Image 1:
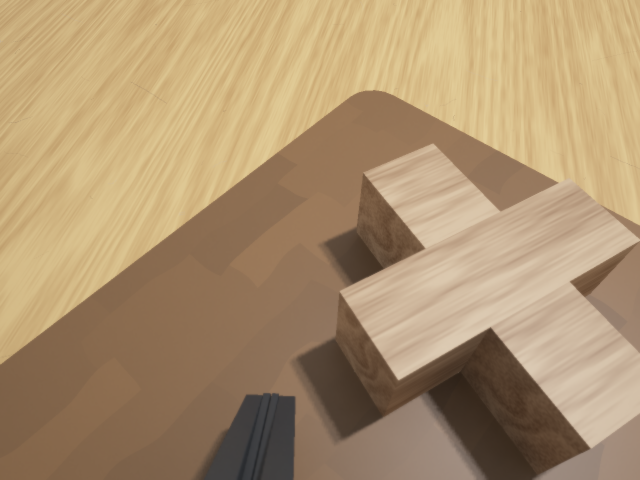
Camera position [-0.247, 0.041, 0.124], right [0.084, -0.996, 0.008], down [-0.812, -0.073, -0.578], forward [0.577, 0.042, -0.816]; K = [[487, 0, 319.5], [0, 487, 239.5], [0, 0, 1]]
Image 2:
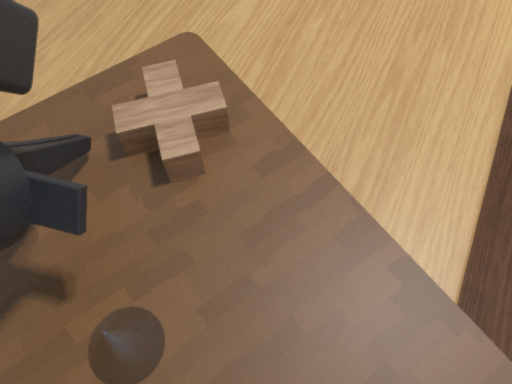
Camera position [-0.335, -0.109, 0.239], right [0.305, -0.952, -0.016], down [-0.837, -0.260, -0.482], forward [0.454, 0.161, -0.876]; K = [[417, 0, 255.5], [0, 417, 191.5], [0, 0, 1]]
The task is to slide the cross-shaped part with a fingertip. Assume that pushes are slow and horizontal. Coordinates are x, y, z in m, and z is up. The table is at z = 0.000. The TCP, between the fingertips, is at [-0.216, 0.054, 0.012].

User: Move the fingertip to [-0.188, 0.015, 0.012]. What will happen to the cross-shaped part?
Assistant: It slides along with almost no turn.
